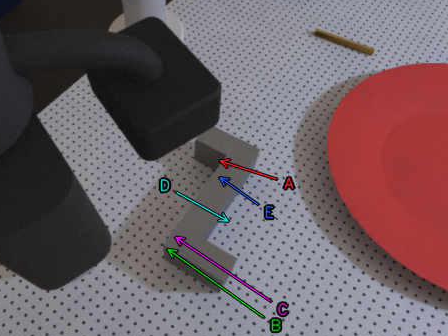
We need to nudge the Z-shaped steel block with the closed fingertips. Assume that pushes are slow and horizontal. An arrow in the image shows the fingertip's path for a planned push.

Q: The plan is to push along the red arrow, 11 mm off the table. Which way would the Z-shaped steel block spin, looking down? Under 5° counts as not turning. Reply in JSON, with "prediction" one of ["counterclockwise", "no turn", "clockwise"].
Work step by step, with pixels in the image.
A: The push goes from (276, 179) to (220, 161).
In the image, it goes mostly left.
The center of mass is at (213, 203).
The push's line passes above the center of mass.
Pushing left, above the center of mass, turns it counterclockwise.
Answer: {"prediction": "counterclockwise"}
